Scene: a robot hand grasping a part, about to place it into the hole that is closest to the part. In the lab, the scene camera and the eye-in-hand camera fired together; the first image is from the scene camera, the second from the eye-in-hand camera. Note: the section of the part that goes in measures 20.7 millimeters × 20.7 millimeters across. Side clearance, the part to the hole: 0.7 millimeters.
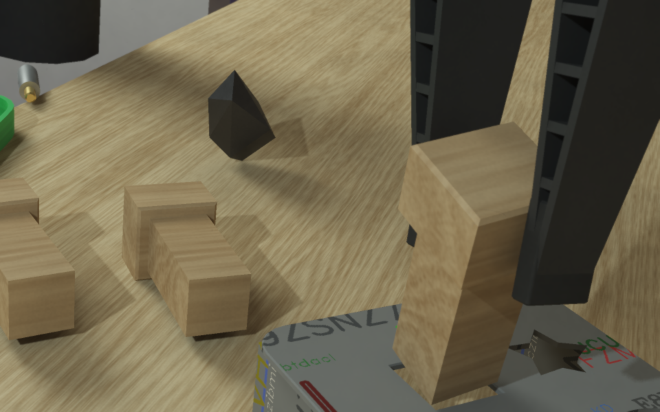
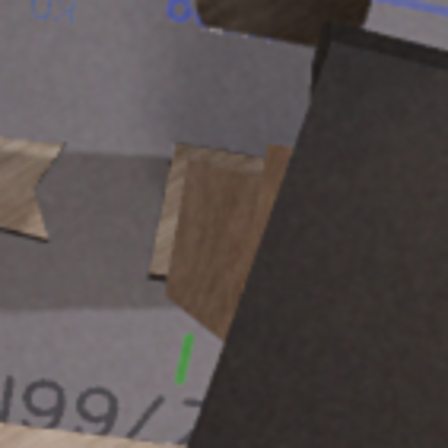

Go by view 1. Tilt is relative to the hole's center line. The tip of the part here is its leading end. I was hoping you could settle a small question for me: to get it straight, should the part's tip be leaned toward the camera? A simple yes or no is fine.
Yes

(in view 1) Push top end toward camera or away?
away

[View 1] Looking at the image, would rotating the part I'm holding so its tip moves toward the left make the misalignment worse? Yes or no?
Yes

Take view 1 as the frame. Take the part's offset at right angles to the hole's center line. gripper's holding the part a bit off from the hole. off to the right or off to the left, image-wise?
to the left
